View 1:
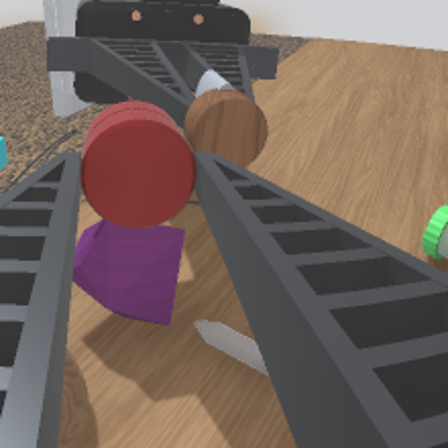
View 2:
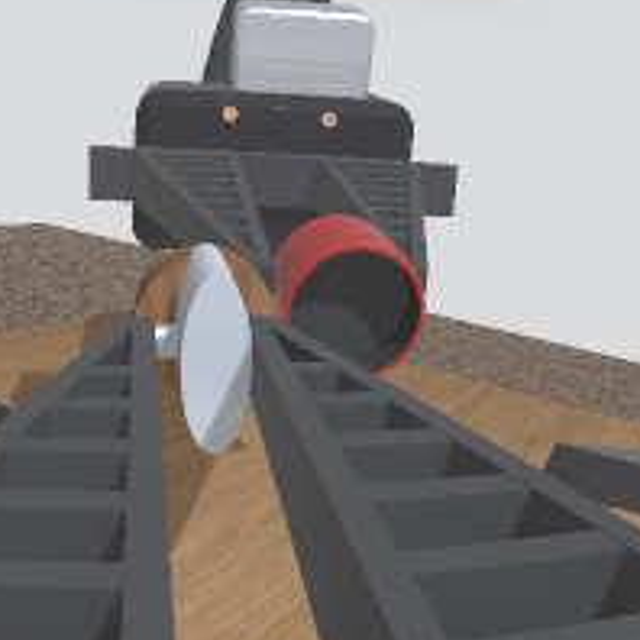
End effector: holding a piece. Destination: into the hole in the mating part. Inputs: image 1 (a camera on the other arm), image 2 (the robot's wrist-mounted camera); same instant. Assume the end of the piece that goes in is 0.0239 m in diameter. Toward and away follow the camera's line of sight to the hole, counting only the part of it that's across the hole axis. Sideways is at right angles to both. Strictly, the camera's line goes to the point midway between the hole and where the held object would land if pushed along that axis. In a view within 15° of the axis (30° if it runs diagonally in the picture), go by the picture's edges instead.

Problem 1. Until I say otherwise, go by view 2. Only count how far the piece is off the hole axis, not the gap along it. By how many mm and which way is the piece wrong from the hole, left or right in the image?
27 mm left
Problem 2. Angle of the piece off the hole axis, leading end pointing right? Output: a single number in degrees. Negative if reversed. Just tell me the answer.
-4
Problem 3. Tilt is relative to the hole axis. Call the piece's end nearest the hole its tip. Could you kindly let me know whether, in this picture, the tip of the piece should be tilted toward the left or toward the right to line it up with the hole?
The tip should be tilted toward the right.
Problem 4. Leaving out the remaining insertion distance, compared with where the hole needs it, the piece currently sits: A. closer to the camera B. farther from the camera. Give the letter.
A
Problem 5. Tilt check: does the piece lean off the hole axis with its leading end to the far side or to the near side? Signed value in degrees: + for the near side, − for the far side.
-3
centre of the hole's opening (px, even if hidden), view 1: (133, 149)
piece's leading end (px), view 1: (231, 136)
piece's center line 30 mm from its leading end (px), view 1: (208, 108)
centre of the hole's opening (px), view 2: (355, 315)
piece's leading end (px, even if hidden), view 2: (201, 308)
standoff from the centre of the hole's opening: 6 mm
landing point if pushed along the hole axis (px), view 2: (200, 298)
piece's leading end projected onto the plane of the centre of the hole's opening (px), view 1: (236, 141)
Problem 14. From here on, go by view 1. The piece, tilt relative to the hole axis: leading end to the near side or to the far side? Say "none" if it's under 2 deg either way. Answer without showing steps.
far side
